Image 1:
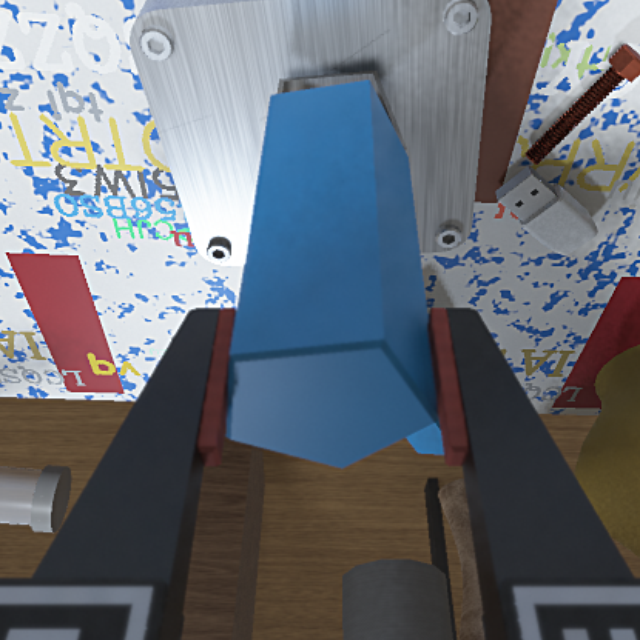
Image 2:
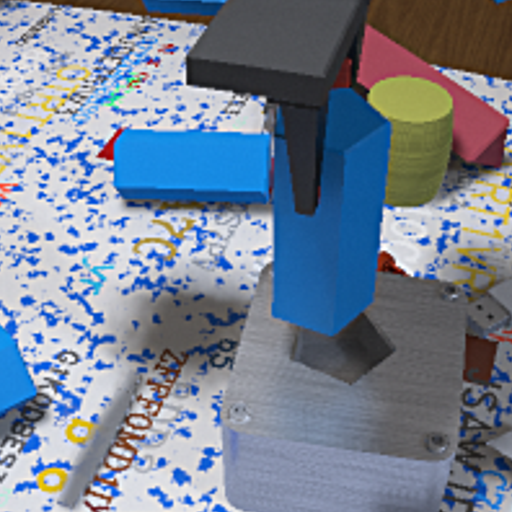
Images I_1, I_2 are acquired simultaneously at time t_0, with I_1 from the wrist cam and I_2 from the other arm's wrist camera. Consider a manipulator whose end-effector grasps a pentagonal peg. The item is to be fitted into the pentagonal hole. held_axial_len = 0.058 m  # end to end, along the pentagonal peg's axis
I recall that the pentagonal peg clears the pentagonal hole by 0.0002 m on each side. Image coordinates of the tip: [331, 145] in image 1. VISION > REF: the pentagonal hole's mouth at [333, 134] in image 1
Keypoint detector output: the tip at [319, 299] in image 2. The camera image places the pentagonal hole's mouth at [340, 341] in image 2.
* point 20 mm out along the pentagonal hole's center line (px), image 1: [333, 192]
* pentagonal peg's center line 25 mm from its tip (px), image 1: [329, 234]
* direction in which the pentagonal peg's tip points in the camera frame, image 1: [0.01, -0.74, 0.67]
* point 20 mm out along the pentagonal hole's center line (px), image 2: [345, 289]
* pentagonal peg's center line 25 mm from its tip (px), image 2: [323, 227]
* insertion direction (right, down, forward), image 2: [0.01, 0.72, 0.70]
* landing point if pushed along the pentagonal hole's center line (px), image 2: [316, 337]
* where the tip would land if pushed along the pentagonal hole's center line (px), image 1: [331, 103]

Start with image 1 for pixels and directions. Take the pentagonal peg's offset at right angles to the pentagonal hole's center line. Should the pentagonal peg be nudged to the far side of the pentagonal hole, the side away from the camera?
Yes

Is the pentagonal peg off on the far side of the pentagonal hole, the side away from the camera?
No

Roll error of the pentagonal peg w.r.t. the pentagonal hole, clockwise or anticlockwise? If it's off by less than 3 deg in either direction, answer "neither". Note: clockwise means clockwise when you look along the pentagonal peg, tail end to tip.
anticlockwise

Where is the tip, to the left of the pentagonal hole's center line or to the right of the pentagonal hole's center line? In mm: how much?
0.5 mm left

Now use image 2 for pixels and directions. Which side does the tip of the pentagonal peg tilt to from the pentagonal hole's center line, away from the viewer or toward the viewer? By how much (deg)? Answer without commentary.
0.4 deg away
